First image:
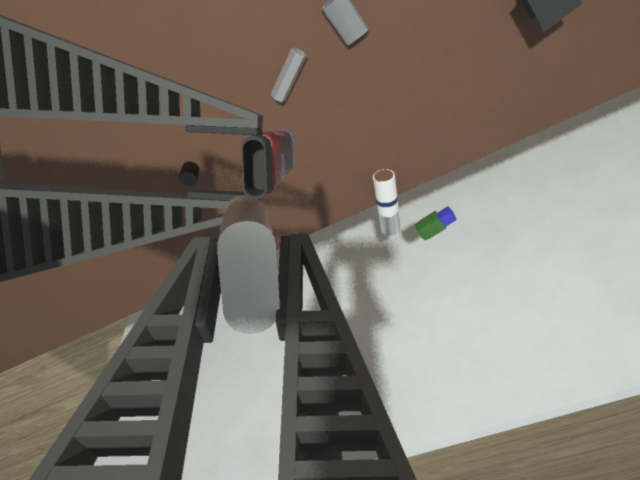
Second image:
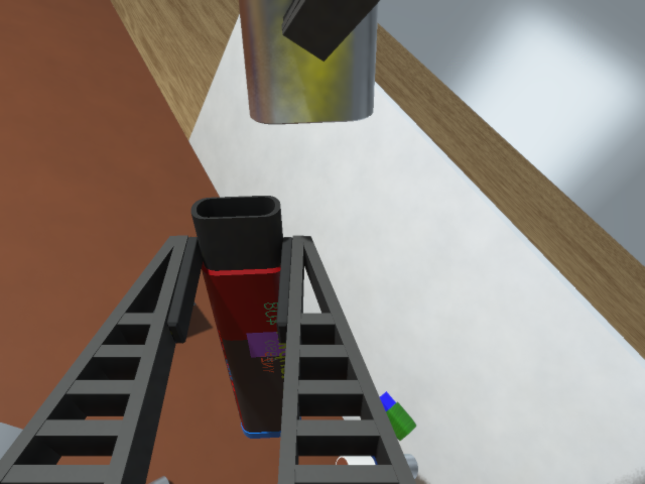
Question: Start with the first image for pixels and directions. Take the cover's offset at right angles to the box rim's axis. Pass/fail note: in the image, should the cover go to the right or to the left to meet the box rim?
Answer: To the left
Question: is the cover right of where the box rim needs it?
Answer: yes
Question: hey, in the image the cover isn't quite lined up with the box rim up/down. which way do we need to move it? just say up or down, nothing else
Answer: up
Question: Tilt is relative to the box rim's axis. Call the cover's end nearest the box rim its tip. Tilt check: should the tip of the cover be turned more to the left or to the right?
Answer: right
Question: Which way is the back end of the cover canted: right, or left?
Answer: It's canted right.
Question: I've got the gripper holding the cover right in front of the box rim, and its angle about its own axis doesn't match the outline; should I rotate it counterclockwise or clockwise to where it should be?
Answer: Rotate it 1.6° clockwise.
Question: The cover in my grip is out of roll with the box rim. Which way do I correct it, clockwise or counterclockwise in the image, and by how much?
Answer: Clockwise, by 1.6°.
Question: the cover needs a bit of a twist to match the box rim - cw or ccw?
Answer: cw
